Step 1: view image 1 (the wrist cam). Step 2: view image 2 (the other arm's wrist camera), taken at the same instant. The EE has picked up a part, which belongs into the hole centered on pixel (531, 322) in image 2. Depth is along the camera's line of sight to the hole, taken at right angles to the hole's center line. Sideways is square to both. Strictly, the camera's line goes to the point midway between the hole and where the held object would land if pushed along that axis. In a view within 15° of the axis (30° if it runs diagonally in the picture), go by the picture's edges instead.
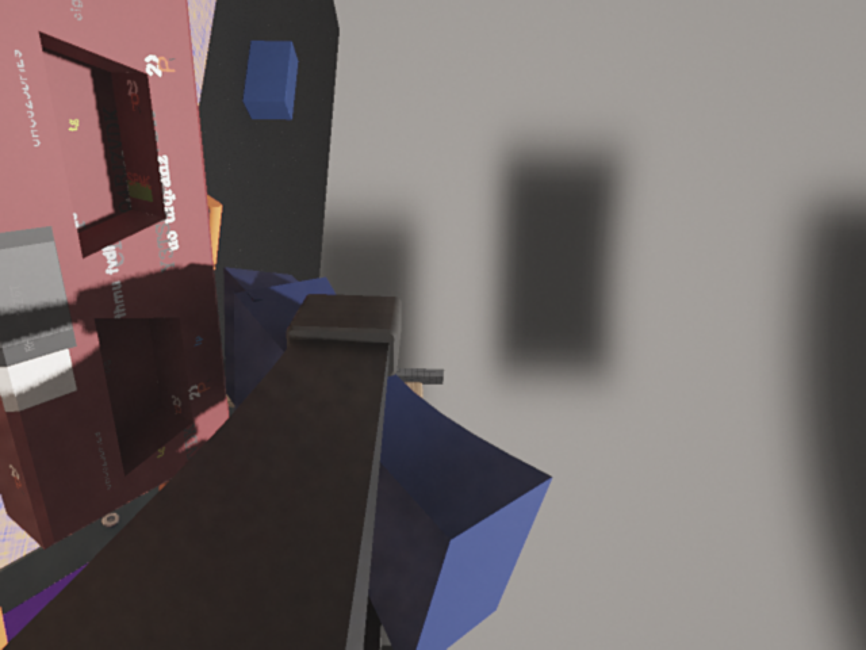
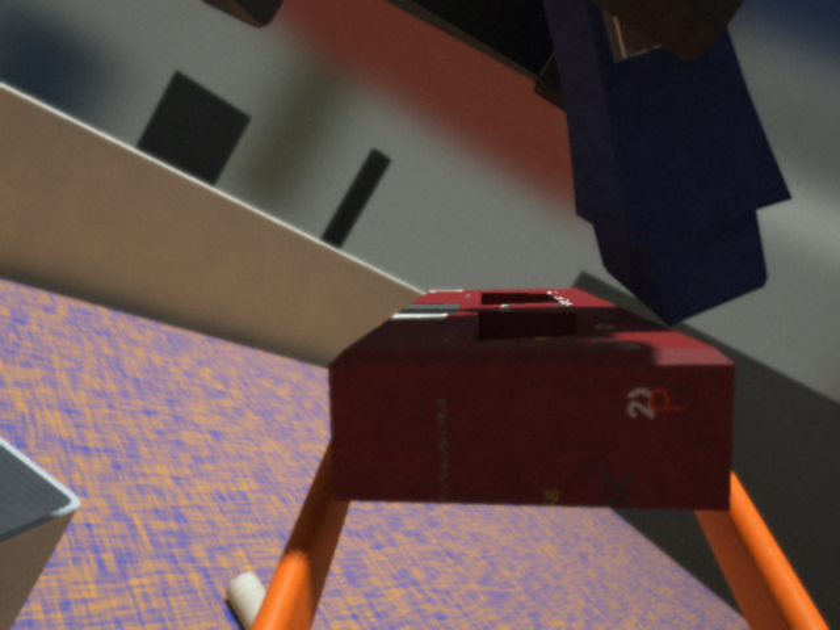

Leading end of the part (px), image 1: x=255, y=324
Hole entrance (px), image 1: x=150, y=386
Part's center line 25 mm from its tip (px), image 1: x=313, y=391
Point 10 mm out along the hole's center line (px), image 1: x=182, y=403
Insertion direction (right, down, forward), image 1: [-0.84, -0.25, 0.48]
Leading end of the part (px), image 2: x=679, y=281
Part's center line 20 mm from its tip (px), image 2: x=649, y=146
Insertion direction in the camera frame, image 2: [0.02, 0.99, 0.11]
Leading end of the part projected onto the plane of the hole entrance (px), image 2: x=678, y=314
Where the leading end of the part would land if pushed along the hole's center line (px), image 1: x=240, y=319

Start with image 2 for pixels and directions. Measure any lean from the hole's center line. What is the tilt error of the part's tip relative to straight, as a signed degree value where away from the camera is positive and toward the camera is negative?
+14.7°

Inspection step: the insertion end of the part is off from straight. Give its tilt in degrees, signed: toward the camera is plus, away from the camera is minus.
-14.7°

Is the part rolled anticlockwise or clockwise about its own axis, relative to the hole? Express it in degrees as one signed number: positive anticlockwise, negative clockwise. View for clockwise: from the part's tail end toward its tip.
1.9

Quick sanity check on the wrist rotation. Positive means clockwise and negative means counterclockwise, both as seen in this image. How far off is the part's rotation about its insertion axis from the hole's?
-1.9°

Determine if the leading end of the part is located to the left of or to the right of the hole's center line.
Right

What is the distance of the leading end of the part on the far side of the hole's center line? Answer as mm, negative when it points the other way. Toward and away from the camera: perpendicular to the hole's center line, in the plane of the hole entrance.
11

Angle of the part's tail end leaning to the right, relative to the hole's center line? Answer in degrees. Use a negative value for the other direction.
-13.4

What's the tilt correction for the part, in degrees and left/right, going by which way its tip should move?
13.4° left
